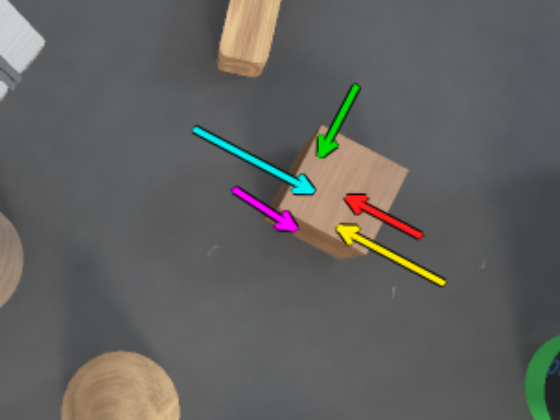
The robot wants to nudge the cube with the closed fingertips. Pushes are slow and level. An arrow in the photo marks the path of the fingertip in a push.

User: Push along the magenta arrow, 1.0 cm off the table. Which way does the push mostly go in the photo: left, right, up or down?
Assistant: right

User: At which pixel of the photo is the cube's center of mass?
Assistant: [331, 196]

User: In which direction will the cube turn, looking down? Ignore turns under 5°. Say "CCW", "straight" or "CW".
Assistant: CCW
